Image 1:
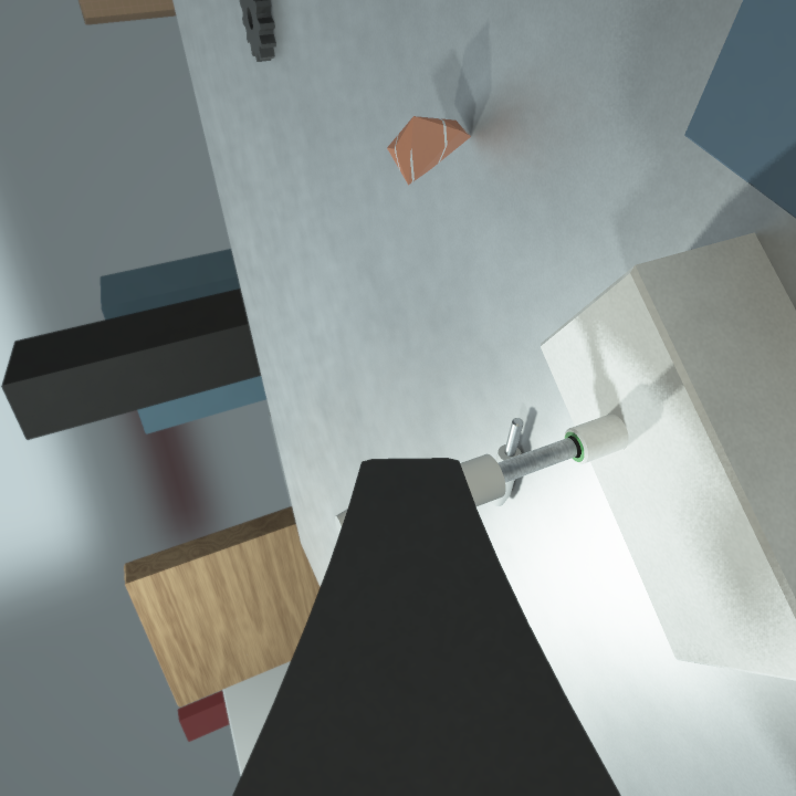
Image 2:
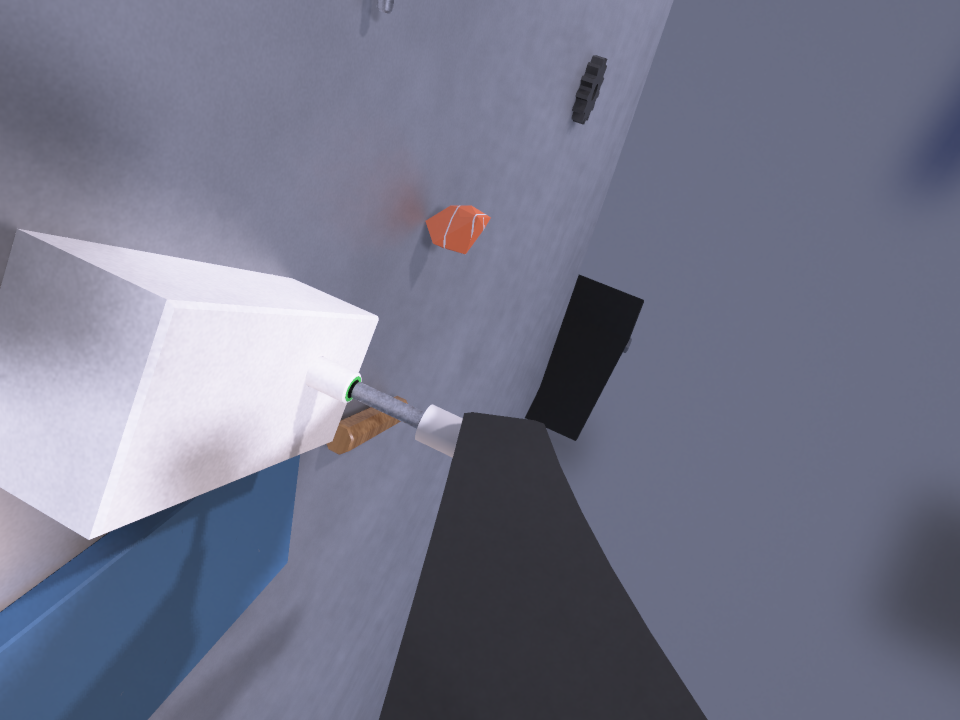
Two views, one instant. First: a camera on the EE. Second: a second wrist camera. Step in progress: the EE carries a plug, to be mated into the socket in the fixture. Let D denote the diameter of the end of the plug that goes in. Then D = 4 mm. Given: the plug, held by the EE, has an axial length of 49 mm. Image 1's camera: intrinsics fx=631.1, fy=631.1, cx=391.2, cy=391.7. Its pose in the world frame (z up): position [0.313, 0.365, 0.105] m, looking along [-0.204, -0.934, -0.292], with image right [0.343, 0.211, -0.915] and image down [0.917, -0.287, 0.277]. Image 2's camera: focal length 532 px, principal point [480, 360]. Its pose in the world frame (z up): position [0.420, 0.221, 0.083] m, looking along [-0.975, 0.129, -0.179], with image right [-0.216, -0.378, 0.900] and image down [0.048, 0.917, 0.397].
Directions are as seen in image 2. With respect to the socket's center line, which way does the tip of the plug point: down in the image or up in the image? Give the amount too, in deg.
0 degrees

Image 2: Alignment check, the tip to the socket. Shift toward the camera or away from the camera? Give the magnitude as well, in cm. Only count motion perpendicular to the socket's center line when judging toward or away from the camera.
0.01 cm toward
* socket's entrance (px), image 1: [574, 446]
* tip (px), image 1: [573, 446]
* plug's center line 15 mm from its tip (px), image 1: [507, 470]
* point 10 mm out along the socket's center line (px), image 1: [530, 462]
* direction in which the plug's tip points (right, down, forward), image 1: [0.92, -0.28, 0.29]
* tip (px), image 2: [354, 388]
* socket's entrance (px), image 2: [353, 388]
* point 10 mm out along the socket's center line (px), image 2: [391, 407]
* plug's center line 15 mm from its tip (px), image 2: [412, 416]
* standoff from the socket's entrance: 0.02 cm
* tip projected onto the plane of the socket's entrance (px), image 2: [353, 388]
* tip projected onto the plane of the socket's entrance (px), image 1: [573, 446]
